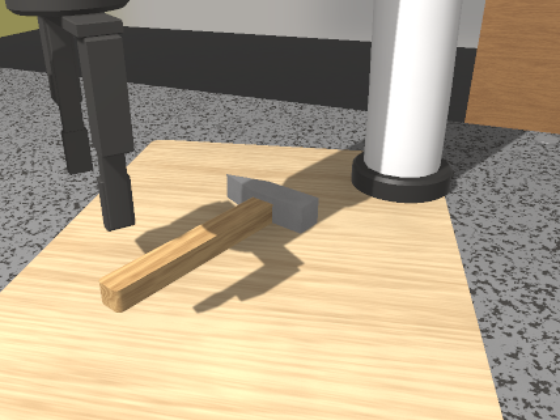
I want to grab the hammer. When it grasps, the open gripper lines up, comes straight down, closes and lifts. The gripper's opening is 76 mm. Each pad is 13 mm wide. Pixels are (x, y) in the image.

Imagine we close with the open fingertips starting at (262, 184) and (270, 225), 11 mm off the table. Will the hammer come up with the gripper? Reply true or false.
true
